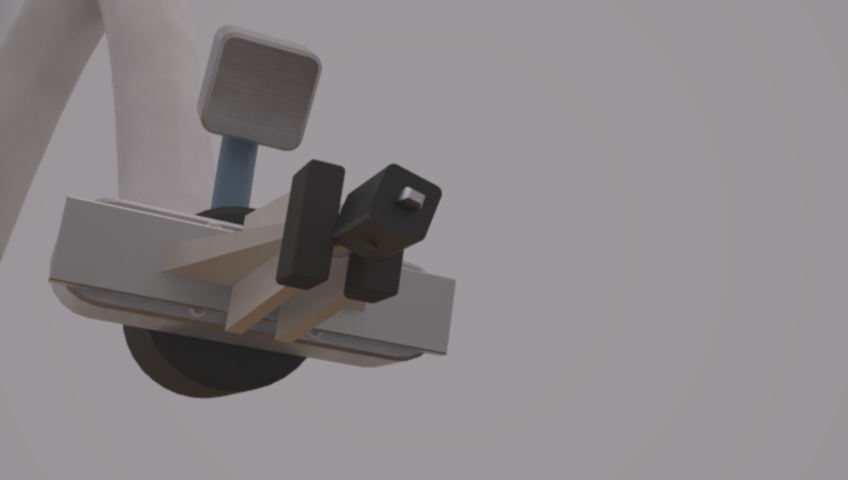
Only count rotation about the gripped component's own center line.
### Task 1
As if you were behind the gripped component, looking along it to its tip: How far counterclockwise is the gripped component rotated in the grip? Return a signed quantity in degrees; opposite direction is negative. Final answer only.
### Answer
14
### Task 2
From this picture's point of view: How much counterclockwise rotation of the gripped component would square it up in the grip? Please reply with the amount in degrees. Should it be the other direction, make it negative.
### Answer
14
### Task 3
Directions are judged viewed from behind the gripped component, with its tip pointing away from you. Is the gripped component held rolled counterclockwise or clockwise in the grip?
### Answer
counterclockwise
